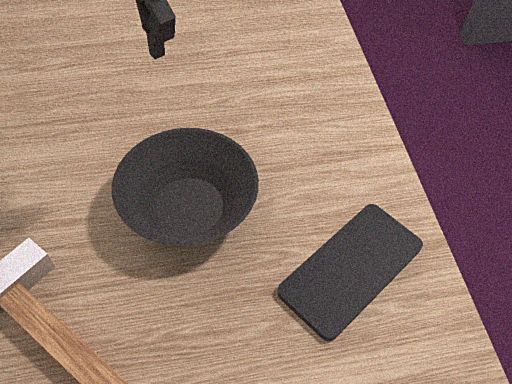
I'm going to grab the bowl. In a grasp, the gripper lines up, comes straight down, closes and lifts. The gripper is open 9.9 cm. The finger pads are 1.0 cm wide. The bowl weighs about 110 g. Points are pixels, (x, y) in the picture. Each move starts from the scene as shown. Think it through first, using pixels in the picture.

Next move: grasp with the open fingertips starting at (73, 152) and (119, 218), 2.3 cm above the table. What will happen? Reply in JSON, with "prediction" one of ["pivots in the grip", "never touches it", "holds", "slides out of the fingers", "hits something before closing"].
Way in: a finger hits the bowl at (114, 206).
Answer: {"prediction": "hits something before closing"}

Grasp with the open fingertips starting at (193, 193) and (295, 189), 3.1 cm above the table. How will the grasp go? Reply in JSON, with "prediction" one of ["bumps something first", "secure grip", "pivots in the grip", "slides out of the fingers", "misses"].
Way in: clear.
The fingers overlap it by 1.3 cm from their tips.
Width at the pads: 1.5 cm
Once gripped, the pads press on it about 20° from head-on.
Weight: about 110 g
Center of mass: (187, 197), 6.3 cm horizontally from the middle of where it's gripped
That's more twist than the pads can resist.
Answer: {"prediction": "pivots in the grip"}
